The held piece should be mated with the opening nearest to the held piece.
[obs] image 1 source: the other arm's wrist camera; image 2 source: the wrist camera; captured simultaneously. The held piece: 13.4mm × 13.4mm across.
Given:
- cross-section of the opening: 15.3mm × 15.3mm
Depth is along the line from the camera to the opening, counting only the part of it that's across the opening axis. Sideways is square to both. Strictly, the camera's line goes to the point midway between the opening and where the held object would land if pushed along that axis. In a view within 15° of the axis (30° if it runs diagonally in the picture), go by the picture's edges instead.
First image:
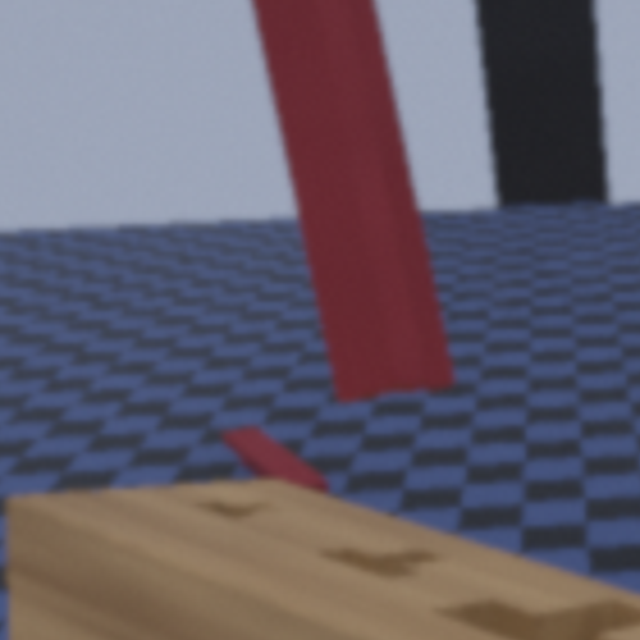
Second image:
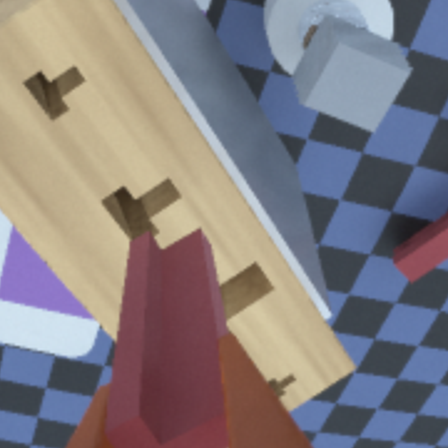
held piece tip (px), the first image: (408, 390)
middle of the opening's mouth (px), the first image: (393, 559)
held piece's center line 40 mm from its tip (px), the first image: (344, 92)
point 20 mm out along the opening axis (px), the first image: (401, 417)
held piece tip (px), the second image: (176, 253)
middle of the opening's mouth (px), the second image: (146, 206)
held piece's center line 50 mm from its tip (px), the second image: (181, 352)
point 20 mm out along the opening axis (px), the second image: (167, 252)
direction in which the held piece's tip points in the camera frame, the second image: [-0.03, -0.17, 0.98]
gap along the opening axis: 23.5 mm
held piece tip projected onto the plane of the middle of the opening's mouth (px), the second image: (150, 198)
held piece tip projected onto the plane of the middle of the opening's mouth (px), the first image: (398, 556)
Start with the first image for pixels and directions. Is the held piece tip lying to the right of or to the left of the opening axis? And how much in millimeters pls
right, 0.6 mm
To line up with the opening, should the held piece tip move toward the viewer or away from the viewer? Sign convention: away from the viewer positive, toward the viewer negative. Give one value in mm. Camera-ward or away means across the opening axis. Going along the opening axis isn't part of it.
-2.0
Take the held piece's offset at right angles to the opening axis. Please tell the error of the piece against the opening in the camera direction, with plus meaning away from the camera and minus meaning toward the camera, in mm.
+2.0 mm
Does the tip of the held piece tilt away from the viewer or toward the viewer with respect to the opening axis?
toward
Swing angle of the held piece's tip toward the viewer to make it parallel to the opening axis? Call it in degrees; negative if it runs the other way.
-13
